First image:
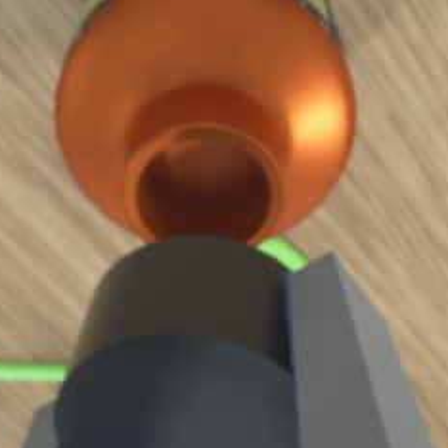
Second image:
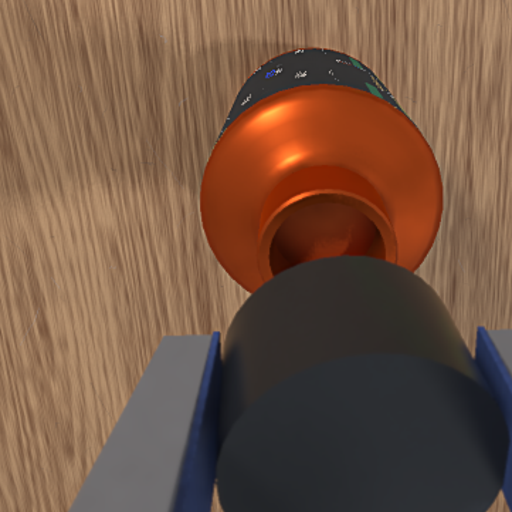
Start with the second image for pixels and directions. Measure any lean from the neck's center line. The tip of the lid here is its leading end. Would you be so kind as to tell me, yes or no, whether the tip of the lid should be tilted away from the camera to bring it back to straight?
Yes

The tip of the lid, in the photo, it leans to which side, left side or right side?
left

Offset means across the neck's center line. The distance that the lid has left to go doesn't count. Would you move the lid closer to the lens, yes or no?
No

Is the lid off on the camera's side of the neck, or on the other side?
the camera's side

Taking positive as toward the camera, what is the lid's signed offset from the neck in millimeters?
+1.6 mm
